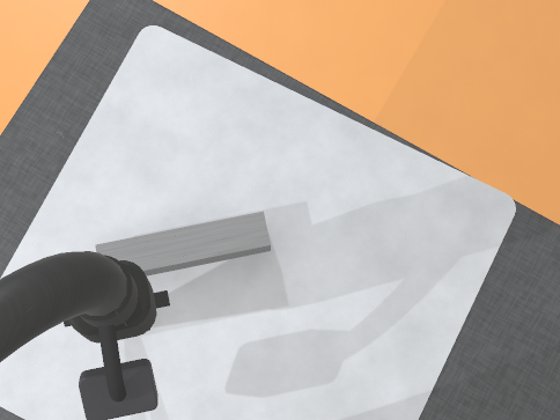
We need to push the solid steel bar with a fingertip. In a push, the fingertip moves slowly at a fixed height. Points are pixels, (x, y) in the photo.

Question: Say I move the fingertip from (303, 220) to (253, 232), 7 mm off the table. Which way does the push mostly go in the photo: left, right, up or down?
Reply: left

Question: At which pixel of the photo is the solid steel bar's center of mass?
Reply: (183, 248)

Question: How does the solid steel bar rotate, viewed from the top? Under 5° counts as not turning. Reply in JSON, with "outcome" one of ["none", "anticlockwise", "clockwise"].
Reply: {"outcome": "none"}
